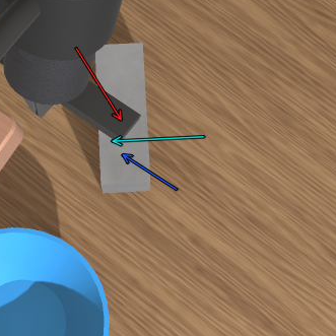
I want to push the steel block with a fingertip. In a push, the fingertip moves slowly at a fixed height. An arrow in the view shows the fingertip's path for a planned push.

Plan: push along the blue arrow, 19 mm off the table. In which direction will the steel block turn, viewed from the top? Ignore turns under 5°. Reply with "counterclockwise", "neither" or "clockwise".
clockwise
